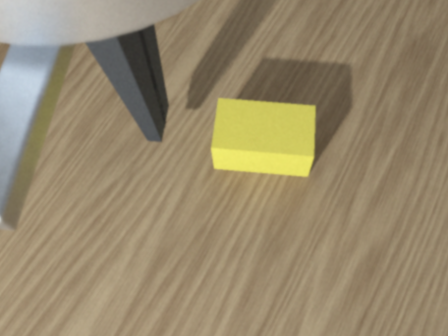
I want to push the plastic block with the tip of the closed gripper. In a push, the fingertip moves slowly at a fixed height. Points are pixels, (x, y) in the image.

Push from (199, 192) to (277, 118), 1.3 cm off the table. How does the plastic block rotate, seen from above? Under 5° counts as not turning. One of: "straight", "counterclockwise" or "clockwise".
clockwise
